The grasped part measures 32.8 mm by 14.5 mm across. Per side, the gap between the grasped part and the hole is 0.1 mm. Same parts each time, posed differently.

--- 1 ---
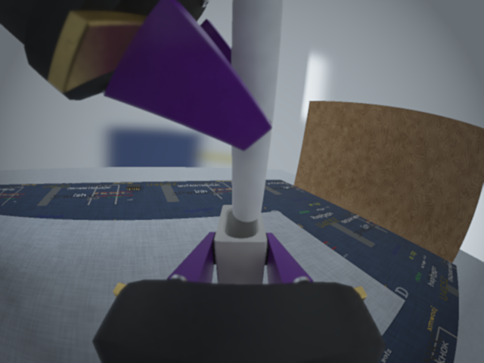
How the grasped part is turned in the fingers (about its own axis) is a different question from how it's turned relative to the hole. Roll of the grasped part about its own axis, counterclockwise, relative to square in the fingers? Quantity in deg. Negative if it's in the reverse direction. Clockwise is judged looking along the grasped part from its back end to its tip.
0
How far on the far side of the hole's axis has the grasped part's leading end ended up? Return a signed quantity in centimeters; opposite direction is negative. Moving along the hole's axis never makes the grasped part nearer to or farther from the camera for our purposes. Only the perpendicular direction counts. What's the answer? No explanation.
1.15
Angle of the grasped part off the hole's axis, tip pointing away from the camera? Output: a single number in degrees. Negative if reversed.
27
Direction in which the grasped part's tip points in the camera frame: [-0.02, 0.75, 0.66]
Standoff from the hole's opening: 0.72 cm

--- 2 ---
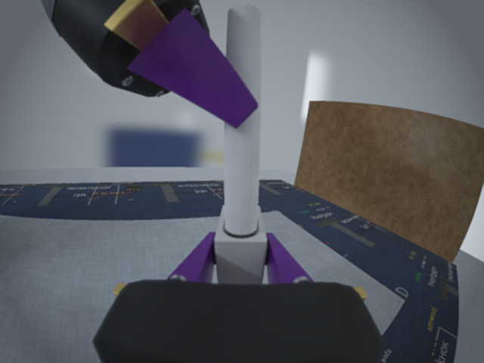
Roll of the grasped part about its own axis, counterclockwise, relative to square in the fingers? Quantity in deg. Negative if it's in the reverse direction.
0
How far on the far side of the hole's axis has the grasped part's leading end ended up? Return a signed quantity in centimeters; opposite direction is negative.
0.00
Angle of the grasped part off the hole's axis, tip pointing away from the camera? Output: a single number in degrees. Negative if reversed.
0
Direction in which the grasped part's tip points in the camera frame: [-0.02, 0.97, 0.26]
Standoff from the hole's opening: 0.01 cm
